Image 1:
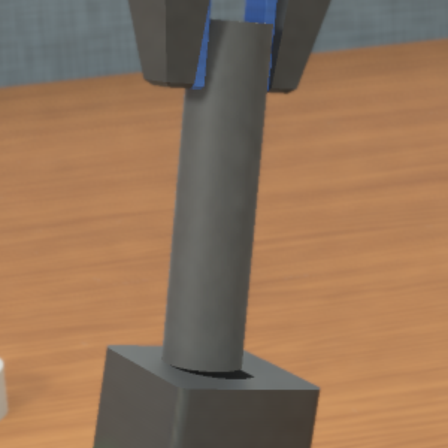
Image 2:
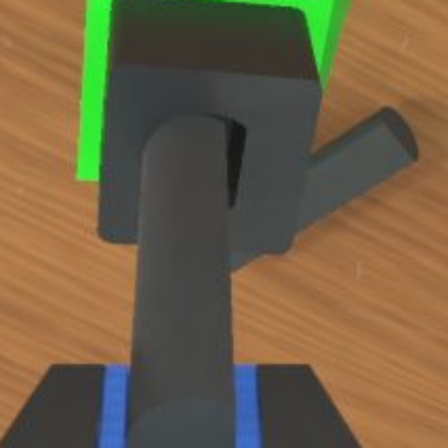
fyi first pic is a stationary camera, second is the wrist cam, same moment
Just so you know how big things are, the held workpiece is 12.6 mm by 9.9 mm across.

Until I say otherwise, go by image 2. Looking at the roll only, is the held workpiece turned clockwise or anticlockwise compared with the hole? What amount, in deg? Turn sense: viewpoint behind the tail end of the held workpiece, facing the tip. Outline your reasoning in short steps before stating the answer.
Across its tip, its midline runs from [154, 162] to [235, 162]
Matched to the hole, that would run from [154, 158] to [235, 166]
So it's rolled about 6° anticlockwise
Answer: 6 degrees anticlockwise
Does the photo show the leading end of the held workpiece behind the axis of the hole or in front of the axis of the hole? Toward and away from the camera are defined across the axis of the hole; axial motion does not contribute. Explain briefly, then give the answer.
Image 2: tip at [194, 162], hole at [205, 165]
Image 1: tip at [202, 362], hole at [212, 366]
Let g be the gap along the axis, d the offset away from image 2's camera, and s the offset to the right in image 2
s ≈ -1.3 mm
In image 2 it looks -0.5 mm out along the axis: 0.53 g + 0.85 d + 0.01 s = -0.5
In image 1 it looks 0.5 mm out along the axis: 0.98 g - 0.16 d + 0.15 s = 0.5
Solving: g = 0.6 mm, d = -0.9 mm
Answer: in front
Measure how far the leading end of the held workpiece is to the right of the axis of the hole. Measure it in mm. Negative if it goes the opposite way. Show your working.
Tip at [194, 162], hole at [205, 165]
Gap along the axis ≈ 0.5 mm
Pushed straight in, it lands at [194, 160]
Its miss has a component of 10.4 px to the left
Scale that way ≈ 8.21 px/mm
Offset = 10.4 / 8.21 = 1.3 mm
Answer: -1.3
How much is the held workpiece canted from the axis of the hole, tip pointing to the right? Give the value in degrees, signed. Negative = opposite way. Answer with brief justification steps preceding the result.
Tip at [194, 162]
30 mm back along its center line: [194, 307]
If it were straight, that would be at [205, 318]
The difference has a component of 9.9 px to the left
At about 9.64 px/mm, that's 9.9 / 9.64 = 1.0 mm
Its tail end leans asin(1.0 / 30) = 2° that way, so its tip points to the right
Answer: +2
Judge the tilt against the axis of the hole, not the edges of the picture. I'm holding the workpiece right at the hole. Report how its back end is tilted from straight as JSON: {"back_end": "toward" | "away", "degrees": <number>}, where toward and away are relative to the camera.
{"back_end": "toward", "degrees": 3}
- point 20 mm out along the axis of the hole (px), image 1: [231, 238]
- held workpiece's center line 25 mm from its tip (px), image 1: [216, 200]
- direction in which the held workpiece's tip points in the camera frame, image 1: [-0.08, 0.99, 0.12]
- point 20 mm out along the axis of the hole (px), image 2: [213, 263]
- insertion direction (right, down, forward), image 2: [-0.04, -0.68, 0.73]
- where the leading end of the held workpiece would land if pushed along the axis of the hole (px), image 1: [202, 365]
